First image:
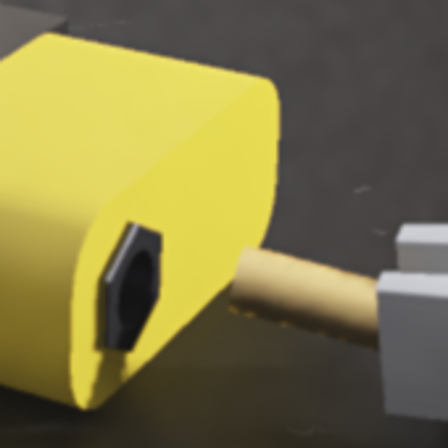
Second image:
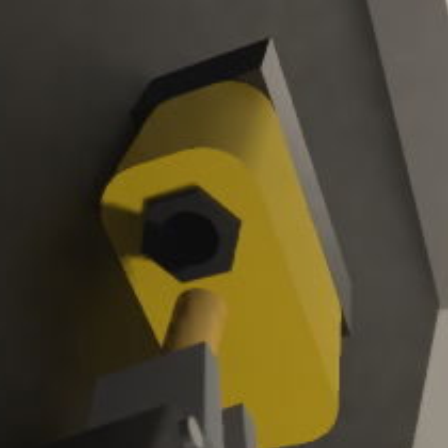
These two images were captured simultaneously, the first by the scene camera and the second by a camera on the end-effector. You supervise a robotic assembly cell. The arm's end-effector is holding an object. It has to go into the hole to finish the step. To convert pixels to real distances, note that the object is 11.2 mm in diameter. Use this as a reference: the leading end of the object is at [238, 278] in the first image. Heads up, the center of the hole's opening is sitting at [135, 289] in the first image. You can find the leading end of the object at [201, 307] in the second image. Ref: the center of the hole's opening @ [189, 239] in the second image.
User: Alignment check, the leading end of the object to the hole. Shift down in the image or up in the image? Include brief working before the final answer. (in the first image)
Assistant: Tip at [238, 278], hole at [135, 289]
Gap along the axis ≈ 14.5 mm
Pushed straight in, it lands at [161, 258]
Its miss has a component of 36.4 px up in the image
Scale that way ≈ 5.89 px/mm
Offset = 36.4 / 5.89 = 6.2 mm
Answer: Down

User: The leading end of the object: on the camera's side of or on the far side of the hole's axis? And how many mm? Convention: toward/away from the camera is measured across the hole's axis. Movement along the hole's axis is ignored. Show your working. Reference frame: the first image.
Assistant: The first image: tip at [238, 278], hole at [135, 289]
The second image: tip at [201, 307], hole at [189, 239]
Let g be the gap along the axis, d the offset away from the first image's camera, and s the offset downward in the first image
s ≈ -6.2 mm
In the first image it looks 16.4 mm out along the axis: 0.93 g + 0.38 d = 16.4
In the second image it looks 12.9 mm out along the axis: 0.49 g + 0.86 d + 0.15 s = 12.9
Solving: g = 14.4 mm, d = 7.9 mm
Answer: Far side, 7.9 mm

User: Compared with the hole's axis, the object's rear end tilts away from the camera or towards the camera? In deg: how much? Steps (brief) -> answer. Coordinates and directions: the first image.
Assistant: If it were straight, the object would be seen about 70° from end-on
It's seen about 81° from end-on
Its rear end leans 81 - 70 = 11° away from the camera, so its tip points towards the camera
Answer: Away, 11°
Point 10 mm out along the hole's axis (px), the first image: [189, 303]
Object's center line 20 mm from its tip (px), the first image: [354, 309]
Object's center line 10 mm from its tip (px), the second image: [191, 340]
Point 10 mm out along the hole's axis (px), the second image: [181, 260]
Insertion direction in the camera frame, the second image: [0.18, -0.55, 0.82]
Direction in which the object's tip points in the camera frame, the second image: [0.21, -0.70, 0.69]
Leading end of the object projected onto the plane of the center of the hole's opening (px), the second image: [211, 273]
